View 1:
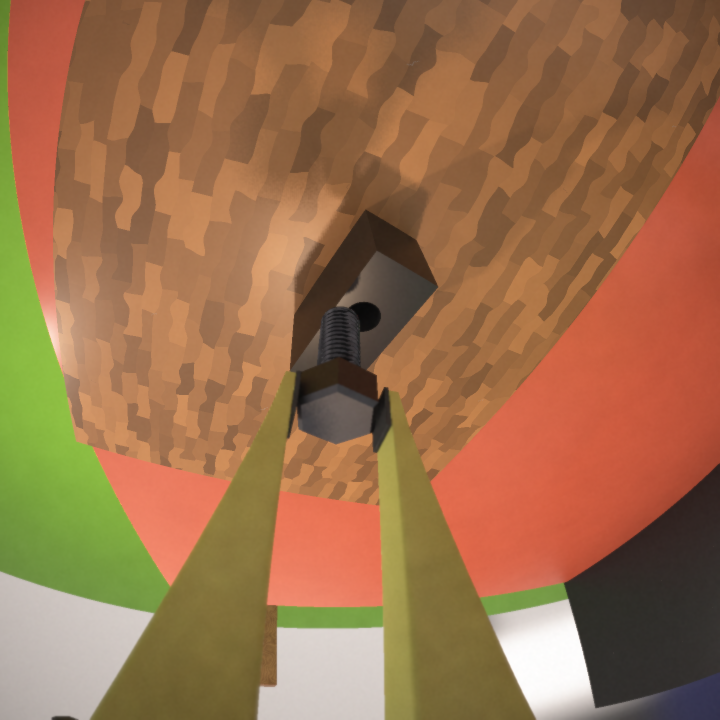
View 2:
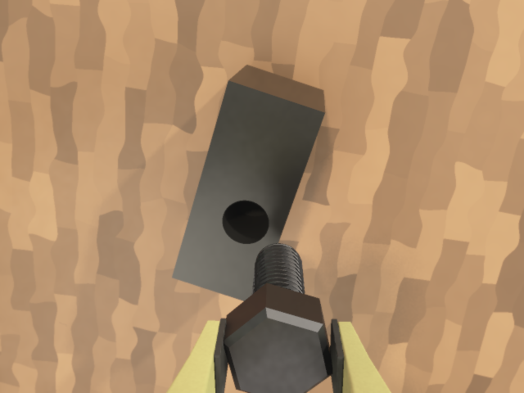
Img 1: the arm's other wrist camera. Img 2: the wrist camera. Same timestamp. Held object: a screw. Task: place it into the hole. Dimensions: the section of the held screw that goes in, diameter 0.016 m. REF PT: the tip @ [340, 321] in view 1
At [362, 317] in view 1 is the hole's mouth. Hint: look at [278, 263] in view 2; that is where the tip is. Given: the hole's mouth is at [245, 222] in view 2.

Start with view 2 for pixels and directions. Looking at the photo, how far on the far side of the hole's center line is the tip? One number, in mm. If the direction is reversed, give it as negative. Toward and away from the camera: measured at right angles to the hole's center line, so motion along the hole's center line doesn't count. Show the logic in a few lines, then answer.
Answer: View 2: tip at [278, 263], hole at [245, 222]
View 1: tip at [340, 321], hole at [362, 317]
Let g be the gap along the axis, d the offset away from view 2's camera, and s the offset to the right in view 2
s ≈ 14.4 mm
In view 2 it looks 9.6 mm out along the axis: 0.4 g + 0.91 d - 0.08 s = 9.6
In view 1 it looks 0.4 mm out along the axis: 0.59 g - 0.66 d - 0.47 s = 0.4
Solving: g = 17.0 mm, d = 4.3 mm
=> 4.3
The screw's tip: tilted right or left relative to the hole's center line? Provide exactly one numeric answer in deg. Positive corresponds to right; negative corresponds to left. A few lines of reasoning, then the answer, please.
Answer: Tip at [278, 263]
50 mm back along its center line: [278, 354]
If it were straight, that would be at [264, 354]
The difference has a component of 13.2 px right
At about 4.04 px/mm, that's 13.2 / 4.04 = 3.3 mm
Its tail end leans asin(3.3 / 50) = 4° that way, so its tip points left
=> -4
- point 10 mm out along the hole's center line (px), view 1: [364, 330]
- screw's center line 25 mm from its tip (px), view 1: [338, 361]
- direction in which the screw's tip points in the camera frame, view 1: [0.01, -0.66, 0.75]
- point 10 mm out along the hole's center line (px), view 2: [241, 233]
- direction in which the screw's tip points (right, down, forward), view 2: [0.03, -0.33, 0.94]
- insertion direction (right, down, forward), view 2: [0.10, -0.33, 0.94]
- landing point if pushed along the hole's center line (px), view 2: [281, 242]
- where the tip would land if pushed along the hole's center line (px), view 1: [338, 298]
